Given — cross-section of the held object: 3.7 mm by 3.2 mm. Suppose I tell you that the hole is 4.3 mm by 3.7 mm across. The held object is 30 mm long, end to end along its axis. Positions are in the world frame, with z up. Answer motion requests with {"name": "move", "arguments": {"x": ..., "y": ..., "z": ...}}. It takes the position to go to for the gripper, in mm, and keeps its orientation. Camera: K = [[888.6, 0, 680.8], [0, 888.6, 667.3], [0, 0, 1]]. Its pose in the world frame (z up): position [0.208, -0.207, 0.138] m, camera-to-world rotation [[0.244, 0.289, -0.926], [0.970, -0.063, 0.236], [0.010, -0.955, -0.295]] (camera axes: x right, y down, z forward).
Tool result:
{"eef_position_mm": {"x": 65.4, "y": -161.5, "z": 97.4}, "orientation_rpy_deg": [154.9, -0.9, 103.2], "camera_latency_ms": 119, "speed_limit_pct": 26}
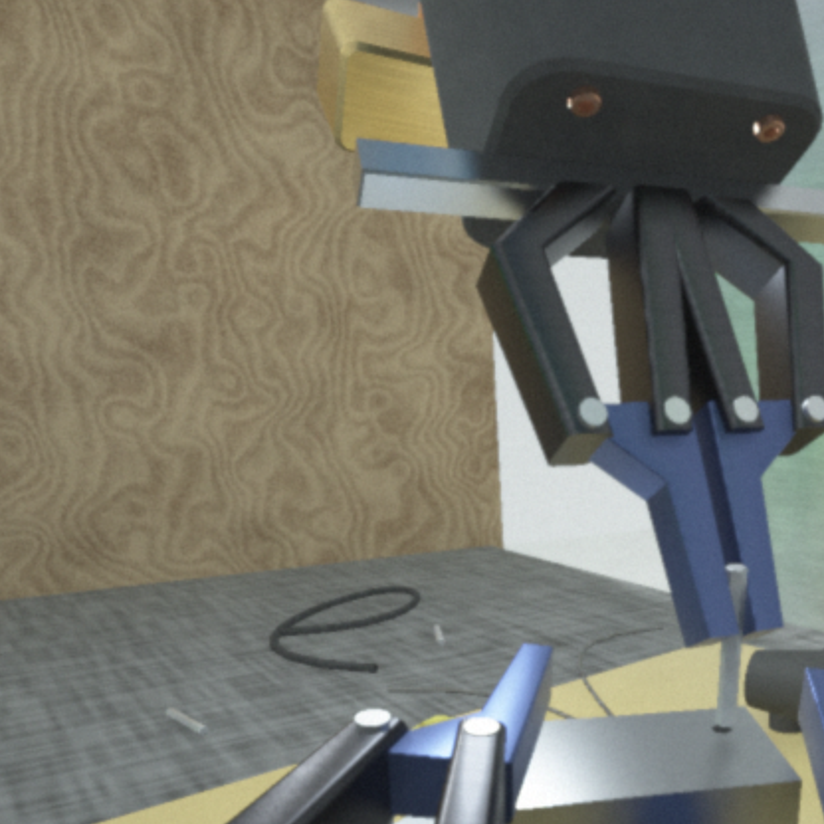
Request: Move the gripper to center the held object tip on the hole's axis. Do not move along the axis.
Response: {"name": "move", "arguments": {"x": 63.3, "y": -161.5, "z": 97.5}}
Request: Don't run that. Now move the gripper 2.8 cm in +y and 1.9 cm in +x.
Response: {"name": "move", "arguments": {"x": 84.4, "y": -133.5, "z": 97.4}}
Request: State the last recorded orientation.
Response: [154.9, -0.9, 103.2]
